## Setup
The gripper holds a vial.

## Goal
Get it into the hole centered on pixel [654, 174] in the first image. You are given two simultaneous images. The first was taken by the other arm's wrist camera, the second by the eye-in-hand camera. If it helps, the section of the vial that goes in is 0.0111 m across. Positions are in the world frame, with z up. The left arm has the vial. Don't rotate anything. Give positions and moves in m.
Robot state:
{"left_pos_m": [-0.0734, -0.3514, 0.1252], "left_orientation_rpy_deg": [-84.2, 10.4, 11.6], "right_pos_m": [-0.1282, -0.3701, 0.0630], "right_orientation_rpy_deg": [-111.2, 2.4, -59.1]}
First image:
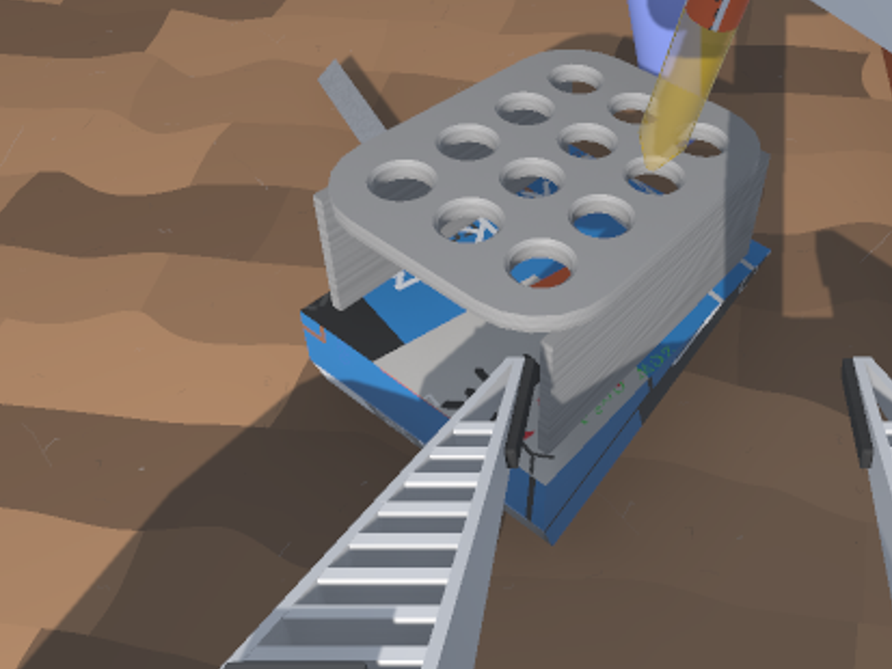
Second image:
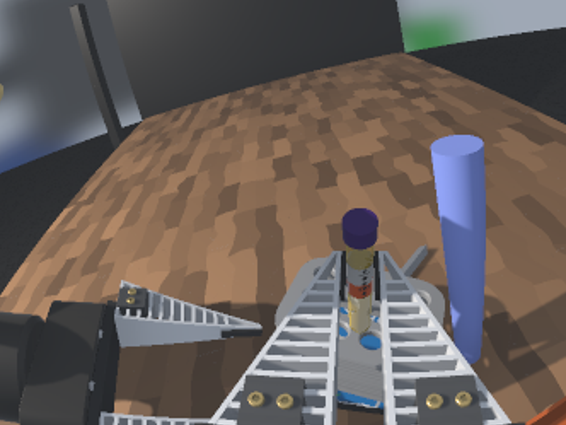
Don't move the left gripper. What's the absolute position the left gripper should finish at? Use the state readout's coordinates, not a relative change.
[-0.0734, -0.3514, 0.1252]

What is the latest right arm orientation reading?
[-111.2, 2.4, -59.1]
